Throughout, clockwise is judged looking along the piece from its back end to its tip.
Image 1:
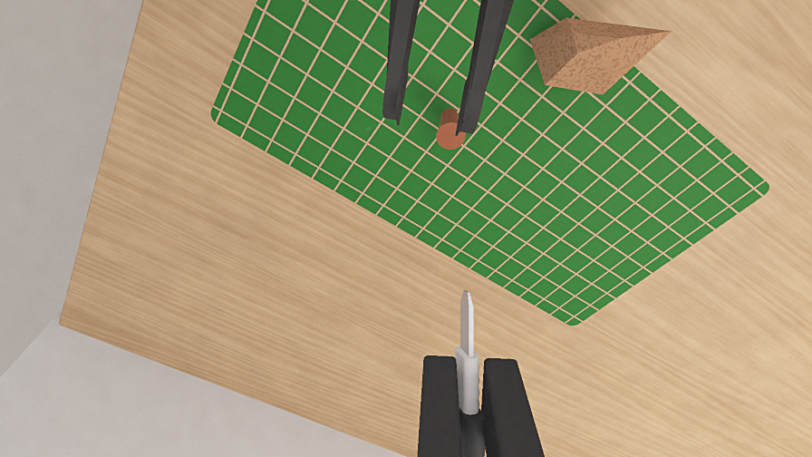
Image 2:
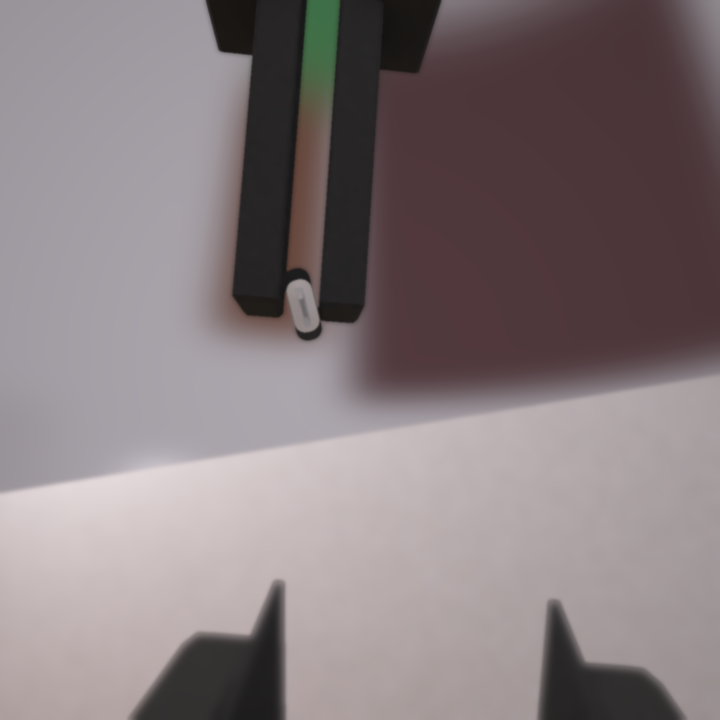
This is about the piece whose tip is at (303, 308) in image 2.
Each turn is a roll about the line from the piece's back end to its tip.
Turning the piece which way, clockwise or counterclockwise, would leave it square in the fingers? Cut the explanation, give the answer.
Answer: counterclockwise
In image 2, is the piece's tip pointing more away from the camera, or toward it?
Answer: toward
